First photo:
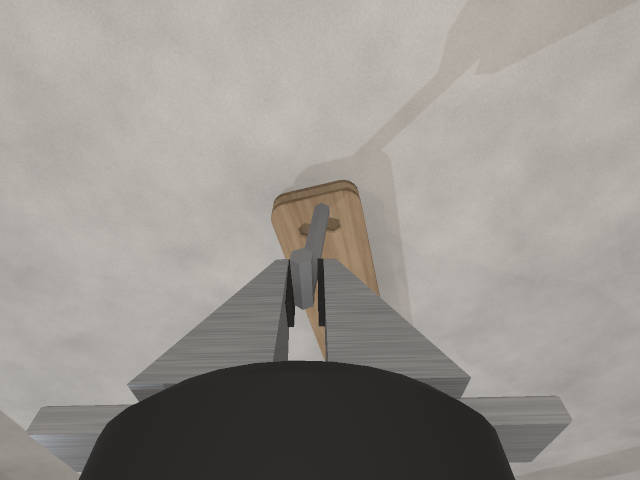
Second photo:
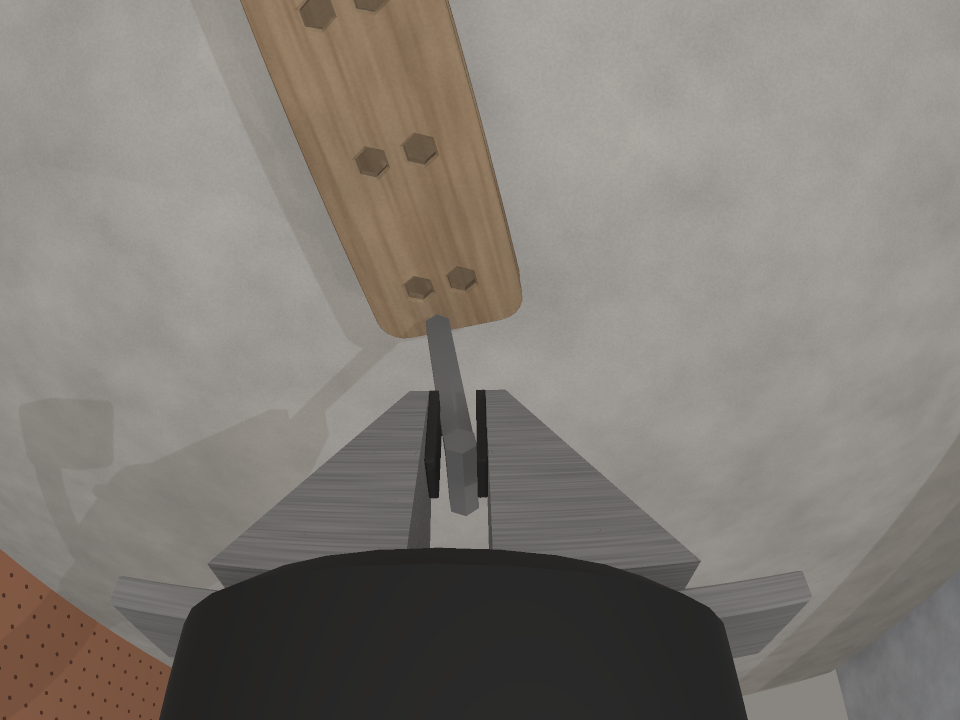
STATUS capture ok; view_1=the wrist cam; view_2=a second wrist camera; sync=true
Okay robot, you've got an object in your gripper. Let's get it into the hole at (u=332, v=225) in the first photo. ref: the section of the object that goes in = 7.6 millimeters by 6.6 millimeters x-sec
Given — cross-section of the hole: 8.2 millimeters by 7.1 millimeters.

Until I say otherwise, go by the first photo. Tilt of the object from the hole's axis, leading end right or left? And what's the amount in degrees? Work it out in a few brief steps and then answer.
Leading end at [322, 209]
50 mm back along its center line: [304, 292]
If it were straight, that would be at [325, 282]
The difference has a component of 22.6 px left
At about 2.96 px/mm, that's 22.6 / 2.96 = 7.6 mm
Its tail end leans asin(7.6 / 50) = 9° that way, so its leading end points right
Answer: 9 degrees right
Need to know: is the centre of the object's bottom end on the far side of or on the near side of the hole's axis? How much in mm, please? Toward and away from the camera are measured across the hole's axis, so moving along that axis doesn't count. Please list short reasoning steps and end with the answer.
The first photo: leading end at [322, 209], hole at [332, 225]
The second photo: leading end at [437, 324], hole at [418, 289]
Let g be the gap along the axis, d the offset away from the first photo's camera, and s the offset to the right in the first photo
s ≈ -4.1 mm
In the first photo it looks -7.8 mm out along the axis: 0.53 g + 0.85 d + 0.02 s = -7.8
In the second photo it looks 9.1 mm out along the axis: 0.59 g - 0.79 d + 0.2 s = 9.1
Solving: g = 2.5 mm, d = -10.7 mm
Answer: 10.7 mm to the near side
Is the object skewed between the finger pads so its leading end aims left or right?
right
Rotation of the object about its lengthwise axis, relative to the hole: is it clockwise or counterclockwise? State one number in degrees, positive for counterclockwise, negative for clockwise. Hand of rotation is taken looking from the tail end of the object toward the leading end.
-13
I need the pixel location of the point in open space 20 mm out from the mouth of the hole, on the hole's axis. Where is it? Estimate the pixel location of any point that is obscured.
[334, 249]
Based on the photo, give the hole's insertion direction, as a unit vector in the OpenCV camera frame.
[-0.02, -0.56, 0.83]
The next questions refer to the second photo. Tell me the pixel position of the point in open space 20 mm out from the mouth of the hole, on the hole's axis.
[412, 336]
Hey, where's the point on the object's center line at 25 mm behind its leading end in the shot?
[447, 378]
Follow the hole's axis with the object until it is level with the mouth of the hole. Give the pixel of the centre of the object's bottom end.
[437, 318]
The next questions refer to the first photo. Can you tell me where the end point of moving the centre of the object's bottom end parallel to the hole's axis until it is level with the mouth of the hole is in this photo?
[322, 206]
